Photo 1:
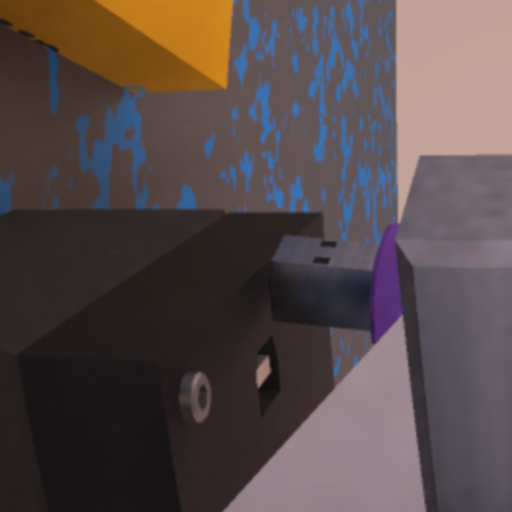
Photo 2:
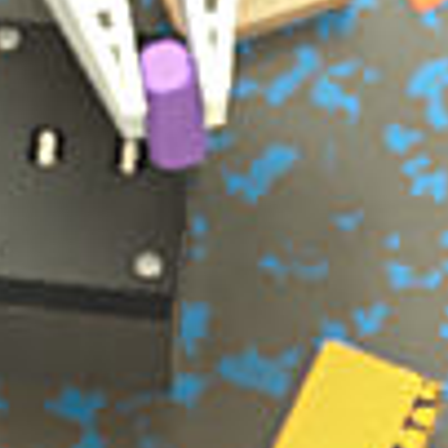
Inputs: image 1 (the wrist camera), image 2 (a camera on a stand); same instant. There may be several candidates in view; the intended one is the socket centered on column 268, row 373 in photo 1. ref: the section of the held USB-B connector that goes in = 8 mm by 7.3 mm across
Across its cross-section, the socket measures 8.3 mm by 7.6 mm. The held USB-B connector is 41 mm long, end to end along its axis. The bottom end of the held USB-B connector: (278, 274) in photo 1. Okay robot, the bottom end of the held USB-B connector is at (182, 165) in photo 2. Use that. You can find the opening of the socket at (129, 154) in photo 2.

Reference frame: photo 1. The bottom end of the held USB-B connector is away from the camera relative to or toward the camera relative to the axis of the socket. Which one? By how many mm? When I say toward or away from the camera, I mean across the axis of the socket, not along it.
Toward, 1.8 mm
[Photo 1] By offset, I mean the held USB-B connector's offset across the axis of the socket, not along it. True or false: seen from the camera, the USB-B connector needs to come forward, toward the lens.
False
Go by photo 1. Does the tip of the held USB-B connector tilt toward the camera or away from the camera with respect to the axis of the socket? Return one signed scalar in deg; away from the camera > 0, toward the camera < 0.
-2
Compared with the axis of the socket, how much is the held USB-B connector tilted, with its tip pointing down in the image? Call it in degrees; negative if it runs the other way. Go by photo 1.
-5
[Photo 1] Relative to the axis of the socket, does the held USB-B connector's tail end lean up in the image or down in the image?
Down
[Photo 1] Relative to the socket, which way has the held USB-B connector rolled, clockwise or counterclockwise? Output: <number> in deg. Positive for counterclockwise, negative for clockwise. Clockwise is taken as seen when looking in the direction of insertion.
17
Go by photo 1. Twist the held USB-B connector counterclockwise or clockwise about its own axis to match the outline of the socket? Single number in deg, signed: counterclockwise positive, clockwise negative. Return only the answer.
-17
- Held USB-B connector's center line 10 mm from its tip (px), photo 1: (363, 283)
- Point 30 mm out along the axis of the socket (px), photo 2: (127, 83)
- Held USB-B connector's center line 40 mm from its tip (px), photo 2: (165, 68)
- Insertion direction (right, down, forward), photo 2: [0.03, 0.29, 0.96]
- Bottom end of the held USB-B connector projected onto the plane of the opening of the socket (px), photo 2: (182, 169)
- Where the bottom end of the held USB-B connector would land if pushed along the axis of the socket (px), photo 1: (264, 274)
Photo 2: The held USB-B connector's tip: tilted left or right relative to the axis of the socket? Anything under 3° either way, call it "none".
Right
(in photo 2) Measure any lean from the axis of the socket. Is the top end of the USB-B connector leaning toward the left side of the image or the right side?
Left side
